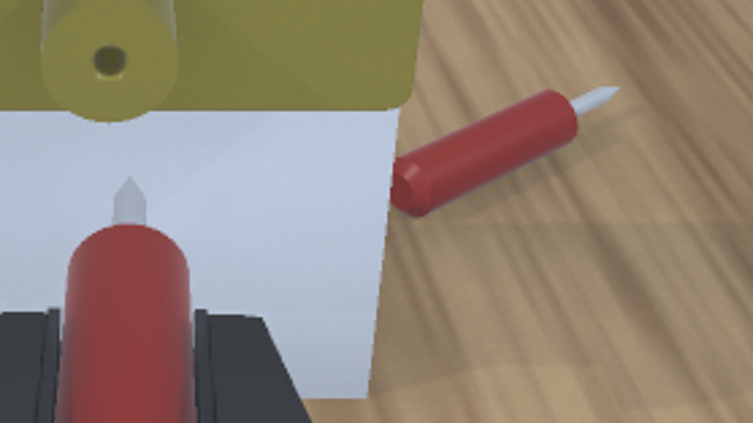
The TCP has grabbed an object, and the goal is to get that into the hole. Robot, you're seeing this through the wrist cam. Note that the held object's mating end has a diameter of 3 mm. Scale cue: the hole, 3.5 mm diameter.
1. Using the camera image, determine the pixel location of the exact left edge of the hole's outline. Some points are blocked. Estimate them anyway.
(93, 64)
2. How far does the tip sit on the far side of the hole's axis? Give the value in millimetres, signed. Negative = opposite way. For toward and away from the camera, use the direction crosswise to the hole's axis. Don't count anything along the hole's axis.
4.1
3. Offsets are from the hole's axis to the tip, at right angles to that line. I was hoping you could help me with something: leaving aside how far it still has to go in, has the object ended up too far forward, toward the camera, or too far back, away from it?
back
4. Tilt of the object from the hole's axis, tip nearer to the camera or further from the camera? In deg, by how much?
5.7 degrees further
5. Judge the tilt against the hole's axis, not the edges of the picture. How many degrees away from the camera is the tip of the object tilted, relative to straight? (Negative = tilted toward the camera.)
5.7°
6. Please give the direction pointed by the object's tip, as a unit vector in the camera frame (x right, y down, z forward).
[-0.02, -0.40, 0.92]
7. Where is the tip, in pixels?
(130, 178)
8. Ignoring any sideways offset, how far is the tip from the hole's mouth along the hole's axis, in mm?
15.5 mm
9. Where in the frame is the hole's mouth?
(109, 63)
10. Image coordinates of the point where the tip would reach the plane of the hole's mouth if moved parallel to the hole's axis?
(126, 97)
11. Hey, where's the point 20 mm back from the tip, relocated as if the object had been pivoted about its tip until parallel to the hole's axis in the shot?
(136, 307)
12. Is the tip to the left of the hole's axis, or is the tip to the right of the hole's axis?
right
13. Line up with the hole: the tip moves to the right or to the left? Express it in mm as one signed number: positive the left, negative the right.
1.5
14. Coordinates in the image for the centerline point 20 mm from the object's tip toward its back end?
(128, 288)
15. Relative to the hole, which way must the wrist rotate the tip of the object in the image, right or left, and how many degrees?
Left, 1.8 degrees
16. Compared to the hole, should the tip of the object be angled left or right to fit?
Left.
